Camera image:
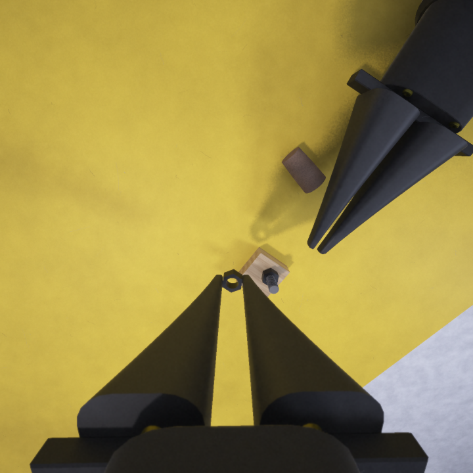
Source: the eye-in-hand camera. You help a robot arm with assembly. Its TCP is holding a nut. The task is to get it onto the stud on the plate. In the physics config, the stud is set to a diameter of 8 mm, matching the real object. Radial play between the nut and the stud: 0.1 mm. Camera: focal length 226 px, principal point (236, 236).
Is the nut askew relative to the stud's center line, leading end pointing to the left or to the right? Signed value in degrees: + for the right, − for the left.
+4
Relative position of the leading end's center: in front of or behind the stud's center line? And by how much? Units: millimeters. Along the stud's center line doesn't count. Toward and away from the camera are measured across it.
24 mm in front
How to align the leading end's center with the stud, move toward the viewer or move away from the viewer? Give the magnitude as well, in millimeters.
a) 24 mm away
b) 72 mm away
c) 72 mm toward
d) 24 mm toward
a
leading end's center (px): (232, 278)
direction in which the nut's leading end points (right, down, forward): [0.04, -0.36, 0.93]
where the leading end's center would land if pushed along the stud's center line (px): (232, 269)
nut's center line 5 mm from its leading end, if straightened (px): (232, 281)
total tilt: 4 deg
